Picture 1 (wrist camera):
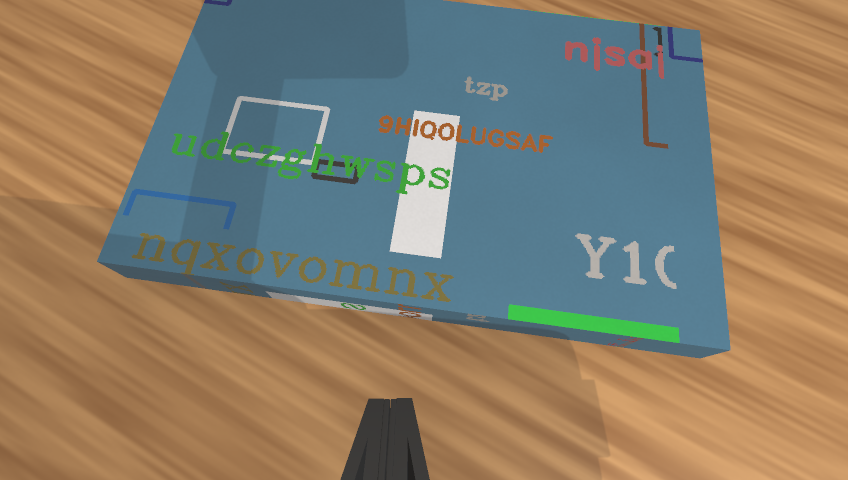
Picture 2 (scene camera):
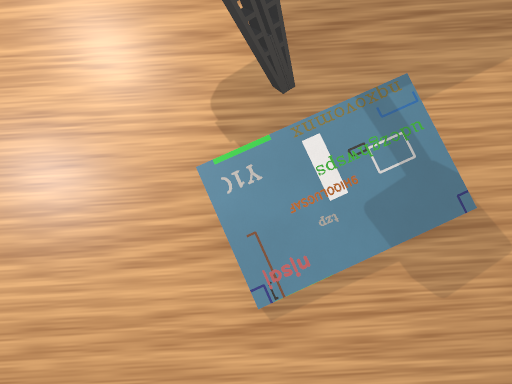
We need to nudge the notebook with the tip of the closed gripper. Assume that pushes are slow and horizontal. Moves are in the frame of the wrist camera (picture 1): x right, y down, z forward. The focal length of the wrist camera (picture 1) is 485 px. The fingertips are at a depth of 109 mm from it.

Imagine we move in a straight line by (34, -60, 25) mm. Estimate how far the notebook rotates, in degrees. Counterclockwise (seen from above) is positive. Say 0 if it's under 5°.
25

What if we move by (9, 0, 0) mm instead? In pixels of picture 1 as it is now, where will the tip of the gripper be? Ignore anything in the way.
(433, 427)

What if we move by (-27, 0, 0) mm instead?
(273, 427)
